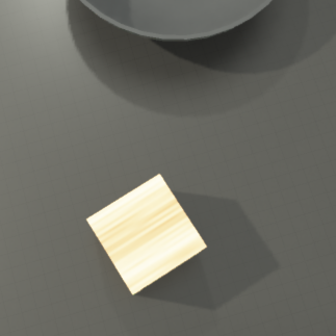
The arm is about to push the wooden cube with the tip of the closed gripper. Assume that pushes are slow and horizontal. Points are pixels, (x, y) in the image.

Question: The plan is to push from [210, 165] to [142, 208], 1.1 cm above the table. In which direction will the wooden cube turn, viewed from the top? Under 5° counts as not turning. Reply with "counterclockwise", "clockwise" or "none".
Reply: counterclockwise

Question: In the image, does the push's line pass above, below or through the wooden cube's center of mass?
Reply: Above it

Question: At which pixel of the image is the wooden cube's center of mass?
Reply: [145, 237]
